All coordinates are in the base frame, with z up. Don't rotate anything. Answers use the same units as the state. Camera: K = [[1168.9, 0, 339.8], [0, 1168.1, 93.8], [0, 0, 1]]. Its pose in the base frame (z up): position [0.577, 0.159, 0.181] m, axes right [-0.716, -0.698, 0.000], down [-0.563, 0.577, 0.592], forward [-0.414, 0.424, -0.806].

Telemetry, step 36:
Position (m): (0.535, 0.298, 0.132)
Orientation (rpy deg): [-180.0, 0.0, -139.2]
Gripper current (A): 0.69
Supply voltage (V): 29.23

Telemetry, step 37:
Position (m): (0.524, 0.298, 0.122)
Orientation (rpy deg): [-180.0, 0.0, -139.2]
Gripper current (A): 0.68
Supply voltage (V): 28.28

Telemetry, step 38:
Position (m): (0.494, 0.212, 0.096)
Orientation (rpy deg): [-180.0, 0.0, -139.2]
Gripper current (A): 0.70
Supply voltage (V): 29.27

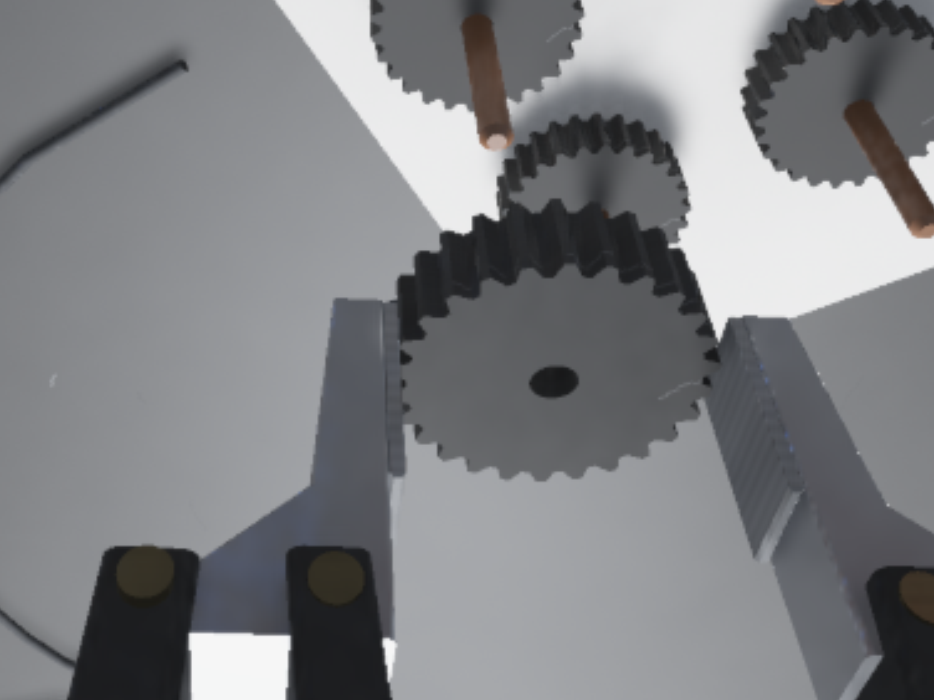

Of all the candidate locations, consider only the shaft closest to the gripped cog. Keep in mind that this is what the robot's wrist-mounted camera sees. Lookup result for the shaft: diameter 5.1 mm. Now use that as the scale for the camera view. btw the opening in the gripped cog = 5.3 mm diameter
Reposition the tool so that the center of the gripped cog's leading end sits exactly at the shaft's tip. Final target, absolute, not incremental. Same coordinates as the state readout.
(0.490, 0.217, 0.057)
